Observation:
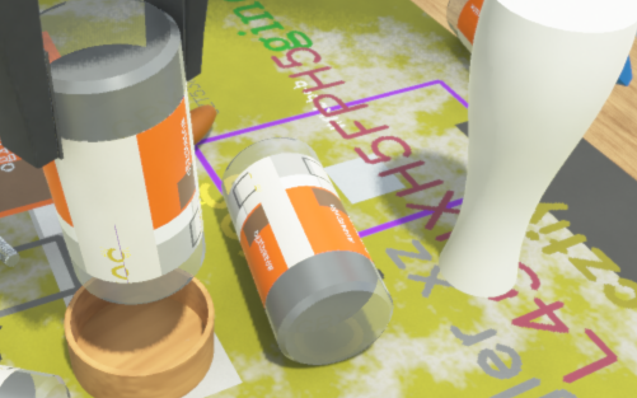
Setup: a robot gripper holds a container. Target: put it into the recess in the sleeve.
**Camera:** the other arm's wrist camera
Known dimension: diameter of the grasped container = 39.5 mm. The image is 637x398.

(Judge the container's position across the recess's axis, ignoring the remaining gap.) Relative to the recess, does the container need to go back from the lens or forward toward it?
Forward toward the lens, 1.9 mm.
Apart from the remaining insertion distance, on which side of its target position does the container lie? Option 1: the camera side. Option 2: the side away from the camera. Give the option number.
2
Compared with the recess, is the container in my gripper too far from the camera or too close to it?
It's too far from the camera.
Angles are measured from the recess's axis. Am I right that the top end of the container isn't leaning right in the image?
Yes
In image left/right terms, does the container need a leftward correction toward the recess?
Yes
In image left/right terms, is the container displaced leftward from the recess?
No
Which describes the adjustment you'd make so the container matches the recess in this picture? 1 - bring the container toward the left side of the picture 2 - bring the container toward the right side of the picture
1
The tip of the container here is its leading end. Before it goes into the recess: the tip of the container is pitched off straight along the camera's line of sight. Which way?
Away from the lens
